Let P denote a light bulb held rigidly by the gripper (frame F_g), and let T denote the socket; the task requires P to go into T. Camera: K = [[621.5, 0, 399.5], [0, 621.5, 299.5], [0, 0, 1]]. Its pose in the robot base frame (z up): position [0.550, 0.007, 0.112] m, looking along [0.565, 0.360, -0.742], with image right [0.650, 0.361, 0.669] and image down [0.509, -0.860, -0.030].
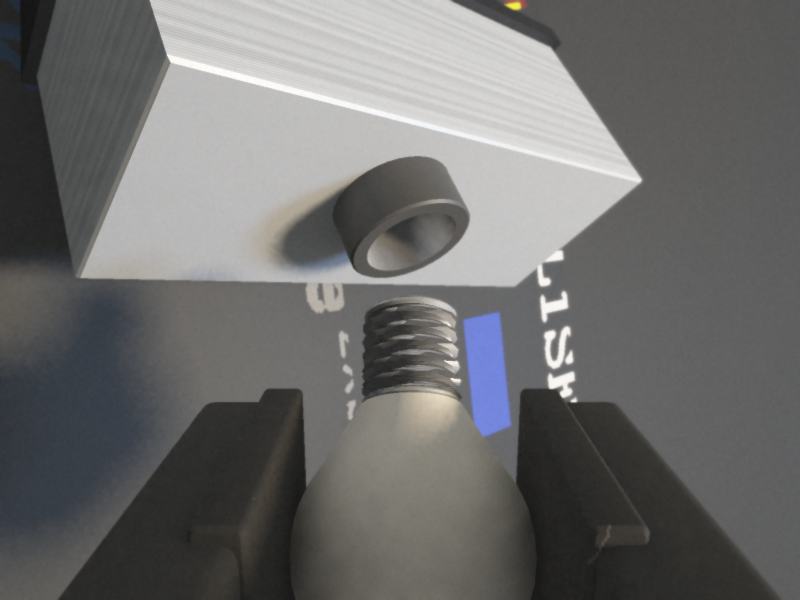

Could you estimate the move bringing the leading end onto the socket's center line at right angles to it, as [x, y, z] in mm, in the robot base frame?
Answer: [6.2, 3.7, 0.1]
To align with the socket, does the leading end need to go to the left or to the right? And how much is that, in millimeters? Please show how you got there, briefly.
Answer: Leading end at [410, 315], socket at [412, 243]
Gap along the axis ≈ 13.6 mm
Pushed straight in, it lands at [377, 240]
Its miss has a component of 30.4 px to the left
Scale that way ≈ 6.3 px/mm
Offset = 30.4 / 6.3 = 4.8 mm
Answer: 4.8 mm right
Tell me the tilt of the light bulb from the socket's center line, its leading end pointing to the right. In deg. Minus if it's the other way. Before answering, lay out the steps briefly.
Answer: Leading end at [410, 315]
30 mm back along its center line: [412, 533]
If it were straight, that would be at [498, 516]
The difference has a component of 84.8 px to the left
At about 7.94 px/mm, that's 84.8 / 7.94 = 10.7 mm
Its rear end leans asin(10.7 / 30) = 21° that way, so its leading end points to the right
Answer: 21
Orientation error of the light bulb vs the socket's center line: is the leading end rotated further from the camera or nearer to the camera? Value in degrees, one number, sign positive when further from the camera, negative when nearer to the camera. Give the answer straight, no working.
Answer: 6
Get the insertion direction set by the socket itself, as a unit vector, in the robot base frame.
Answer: [-0.44, 0.73, -0.52]
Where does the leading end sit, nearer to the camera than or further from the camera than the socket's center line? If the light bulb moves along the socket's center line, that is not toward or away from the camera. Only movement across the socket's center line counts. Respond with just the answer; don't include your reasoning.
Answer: Nearer
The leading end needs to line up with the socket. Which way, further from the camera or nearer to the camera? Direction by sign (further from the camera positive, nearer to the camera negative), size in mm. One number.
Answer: 5.4
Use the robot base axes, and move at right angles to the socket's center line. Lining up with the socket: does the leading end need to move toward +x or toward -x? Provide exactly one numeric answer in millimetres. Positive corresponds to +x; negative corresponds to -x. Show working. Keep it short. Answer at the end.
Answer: Move to the right ≈ 4.8 mm, along [0.36, 0.67, 0.64]
Move further from the camera ≈ 5.4 mm, along [0.82, 0.09, -0.56]
x: 4.8 × 0.36 + 5.4 × 0.82 = 6.2 mm
Answer: 6.2
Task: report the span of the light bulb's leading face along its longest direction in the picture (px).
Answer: 92
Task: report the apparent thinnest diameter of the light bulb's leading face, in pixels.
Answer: 39
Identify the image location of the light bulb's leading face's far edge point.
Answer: [418, 333]
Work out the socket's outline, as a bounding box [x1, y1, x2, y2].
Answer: [367, 212, 455, 270]
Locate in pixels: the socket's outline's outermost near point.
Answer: [403, 220]
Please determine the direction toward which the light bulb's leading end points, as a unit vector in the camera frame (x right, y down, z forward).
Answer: [0.00, -0.89, 0.45]
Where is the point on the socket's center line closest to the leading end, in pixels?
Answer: [445, 314]
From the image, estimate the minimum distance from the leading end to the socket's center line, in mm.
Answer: 7.2
